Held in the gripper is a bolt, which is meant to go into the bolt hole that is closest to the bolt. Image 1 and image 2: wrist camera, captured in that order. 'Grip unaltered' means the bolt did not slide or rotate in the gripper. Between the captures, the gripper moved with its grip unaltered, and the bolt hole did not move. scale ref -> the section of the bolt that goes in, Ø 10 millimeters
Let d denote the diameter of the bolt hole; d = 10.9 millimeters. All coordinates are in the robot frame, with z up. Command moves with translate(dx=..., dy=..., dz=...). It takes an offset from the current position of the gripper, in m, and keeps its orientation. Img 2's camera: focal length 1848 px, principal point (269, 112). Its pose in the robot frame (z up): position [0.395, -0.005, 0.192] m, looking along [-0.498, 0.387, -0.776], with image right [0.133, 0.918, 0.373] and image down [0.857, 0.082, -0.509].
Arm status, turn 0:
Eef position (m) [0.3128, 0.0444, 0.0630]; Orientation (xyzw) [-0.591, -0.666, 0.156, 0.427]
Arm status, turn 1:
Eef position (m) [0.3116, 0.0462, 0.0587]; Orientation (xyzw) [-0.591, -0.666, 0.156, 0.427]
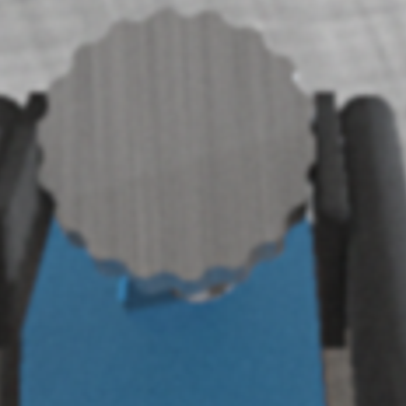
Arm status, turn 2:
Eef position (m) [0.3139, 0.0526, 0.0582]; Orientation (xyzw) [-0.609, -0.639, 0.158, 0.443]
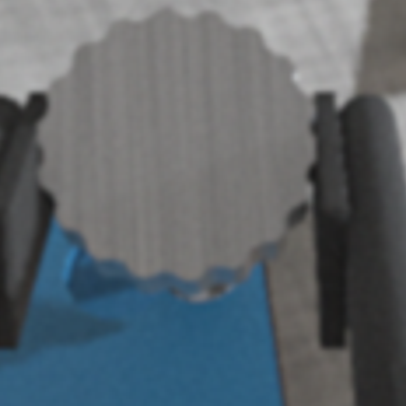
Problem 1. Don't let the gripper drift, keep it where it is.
translate(dx=0.0000, dy=0.0000, dz=0.0000)

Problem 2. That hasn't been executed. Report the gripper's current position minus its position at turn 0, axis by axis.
[0.0011, 0.0082, -0.0048]
